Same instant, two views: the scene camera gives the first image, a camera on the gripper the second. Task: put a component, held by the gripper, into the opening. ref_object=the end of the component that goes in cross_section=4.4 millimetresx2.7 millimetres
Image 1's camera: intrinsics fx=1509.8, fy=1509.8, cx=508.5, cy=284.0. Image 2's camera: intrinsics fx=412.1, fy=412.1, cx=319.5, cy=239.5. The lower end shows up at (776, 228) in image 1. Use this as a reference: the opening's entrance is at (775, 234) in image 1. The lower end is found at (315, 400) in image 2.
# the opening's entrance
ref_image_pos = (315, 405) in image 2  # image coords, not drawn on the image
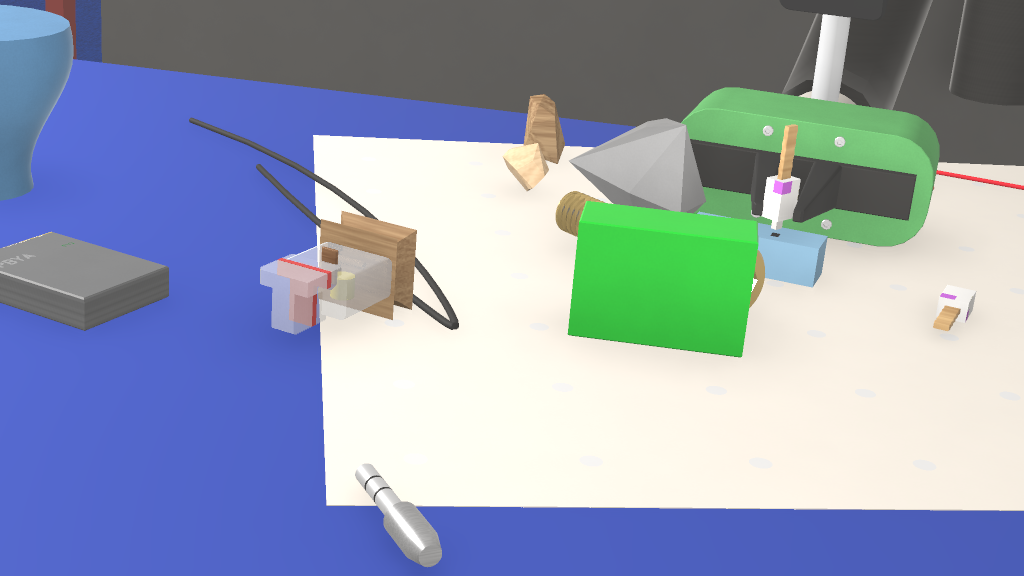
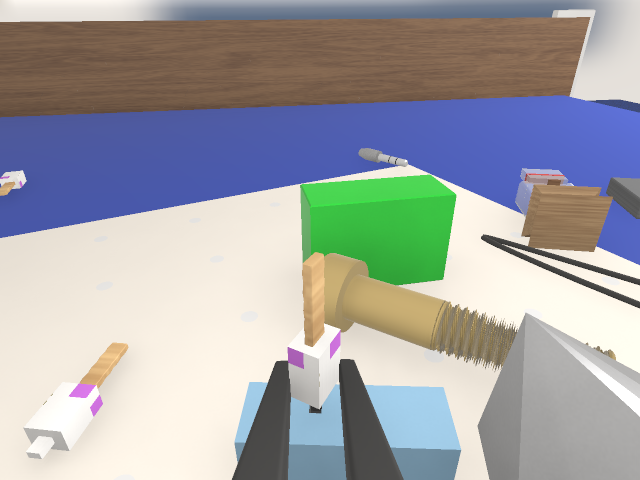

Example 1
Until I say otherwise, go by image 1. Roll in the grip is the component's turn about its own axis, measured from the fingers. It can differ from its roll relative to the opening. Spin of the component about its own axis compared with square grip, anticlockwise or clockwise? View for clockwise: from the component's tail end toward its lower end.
clockwise

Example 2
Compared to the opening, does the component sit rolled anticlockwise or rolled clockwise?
clockwise

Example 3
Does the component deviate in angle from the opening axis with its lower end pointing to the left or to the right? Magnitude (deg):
0 degrees
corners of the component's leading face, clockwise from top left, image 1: (770, 228), (777, 226), (781, 228), (775, 229)
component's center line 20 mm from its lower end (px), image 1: (782, 185)
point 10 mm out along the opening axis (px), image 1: (778, 213)
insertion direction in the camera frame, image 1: [-0.08, 0.93, 0.35]
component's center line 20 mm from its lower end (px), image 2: (314, 347)
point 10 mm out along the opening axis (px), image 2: (315, 380)
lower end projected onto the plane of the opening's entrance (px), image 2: (315, 407)
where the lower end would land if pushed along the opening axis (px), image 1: (775, 234)
